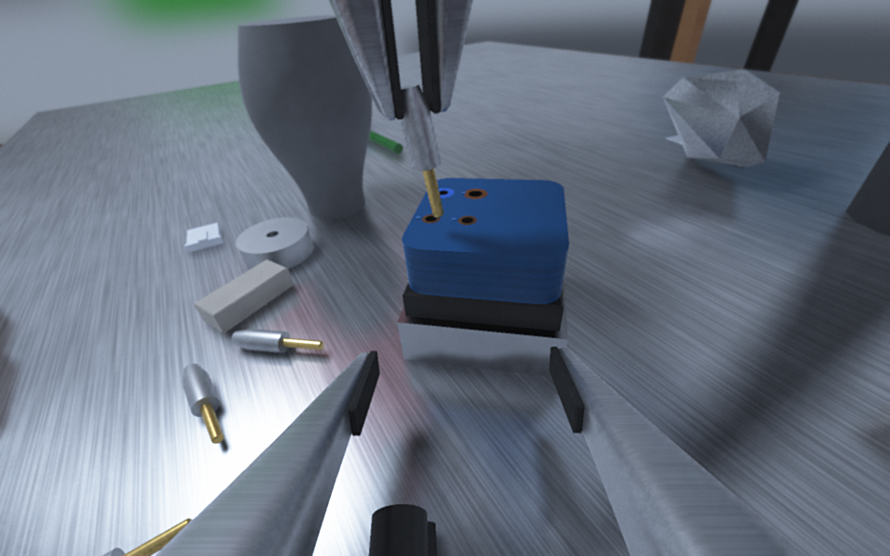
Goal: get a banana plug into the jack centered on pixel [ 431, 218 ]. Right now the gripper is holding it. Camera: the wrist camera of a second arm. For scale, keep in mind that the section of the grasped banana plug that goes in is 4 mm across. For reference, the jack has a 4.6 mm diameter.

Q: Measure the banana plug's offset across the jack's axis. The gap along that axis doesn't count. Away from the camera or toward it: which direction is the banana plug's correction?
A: Away from the camera.
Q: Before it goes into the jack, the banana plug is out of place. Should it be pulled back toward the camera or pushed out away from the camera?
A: Pushed out
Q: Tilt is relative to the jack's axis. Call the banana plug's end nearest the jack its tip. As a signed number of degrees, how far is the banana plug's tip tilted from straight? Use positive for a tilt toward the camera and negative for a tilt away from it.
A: +4°
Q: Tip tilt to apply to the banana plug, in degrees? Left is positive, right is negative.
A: +8°
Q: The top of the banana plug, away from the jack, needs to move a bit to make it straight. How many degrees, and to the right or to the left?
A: 8° to the right
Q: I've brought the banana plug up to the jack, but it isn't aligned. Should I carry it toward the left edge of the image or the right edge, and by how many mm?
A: The left edge, 3 mm
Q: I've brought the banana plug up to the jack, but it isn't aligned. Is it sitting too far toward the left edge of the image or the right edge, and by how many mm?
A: The right edge, 3 mm
